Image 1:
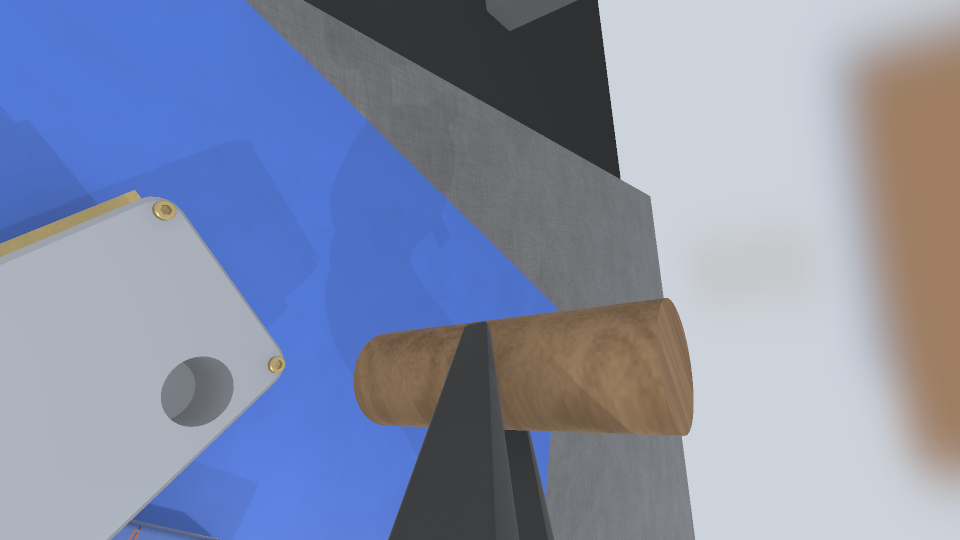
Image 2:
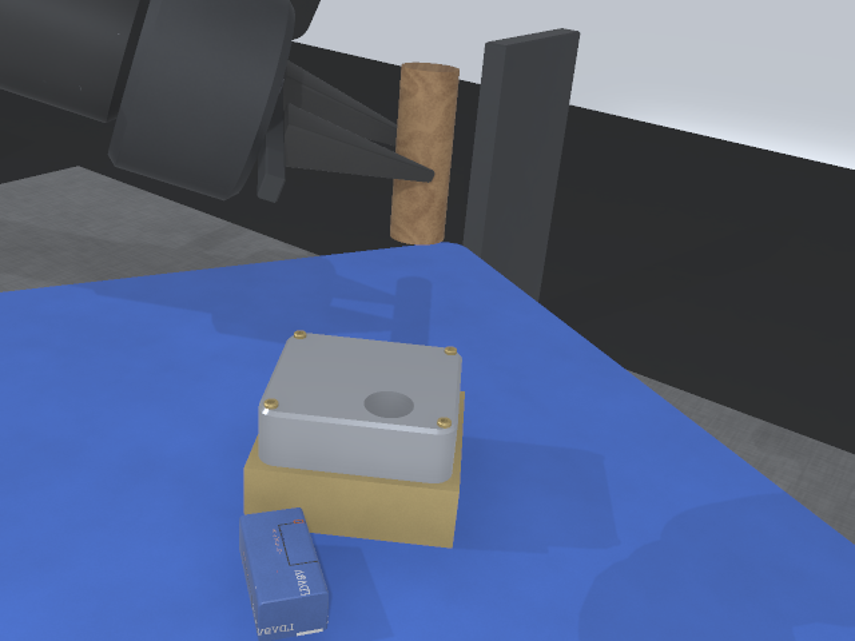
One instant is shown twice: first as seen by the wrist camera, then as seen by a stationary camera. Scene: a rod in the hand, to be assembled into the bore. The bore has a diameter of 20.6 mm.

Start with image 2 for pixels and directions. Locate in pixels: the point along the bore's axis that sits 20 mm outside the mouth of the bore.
[392, 361]
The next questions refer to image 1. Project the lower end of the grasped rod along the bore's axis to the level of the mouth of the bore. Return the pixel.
[214, 377]
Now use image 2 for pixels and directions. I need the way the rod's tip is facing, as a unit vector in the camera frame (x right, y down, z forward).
[-0.08, 0.91, 0.40]
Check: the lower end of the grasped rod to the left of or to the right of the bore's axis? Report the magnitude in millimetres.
5.4 mm right
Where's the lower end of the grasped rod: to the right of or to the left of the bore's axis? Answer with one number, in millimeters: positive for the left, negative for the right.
-5.4
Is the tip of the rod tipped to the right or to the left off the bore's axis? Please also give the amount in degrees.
0°
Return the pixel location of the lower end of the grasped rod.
[416, 236]
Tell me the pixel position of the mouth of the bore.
[389, 404]
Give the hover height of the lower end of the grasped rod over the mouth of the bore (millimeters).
74.2
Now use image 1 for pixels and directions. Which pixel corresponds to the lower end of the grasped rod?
[389, 378]
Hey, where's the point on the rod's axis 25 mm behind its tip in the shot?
[480, 373]
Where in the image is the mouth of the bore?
[199, 390]
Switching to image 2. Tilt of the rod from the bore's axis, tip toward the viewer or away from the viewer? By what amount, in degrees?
3° toward
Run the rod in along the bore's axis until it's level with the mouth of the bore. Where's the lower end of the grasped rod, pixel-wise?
[402, 405]
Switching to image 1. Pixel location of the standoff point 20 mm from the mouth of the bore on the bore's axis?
[236, 392]
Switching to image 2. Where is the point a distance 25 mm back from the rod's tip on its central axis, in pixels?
[422, 170]
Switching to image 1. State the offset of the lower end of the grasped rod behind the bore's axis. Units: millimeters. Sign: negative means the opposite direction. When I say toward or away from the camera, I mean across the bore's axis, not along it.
3.6
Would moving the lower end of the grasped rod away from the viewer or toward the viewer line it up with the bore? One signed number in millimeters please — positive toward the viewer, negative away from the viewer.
3.6
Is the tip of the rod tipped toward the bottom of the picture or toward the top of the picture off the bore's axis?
Down
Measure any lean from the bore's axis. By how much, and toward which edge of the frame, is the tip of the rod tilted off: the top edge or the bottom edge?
2° toward the bottom edge
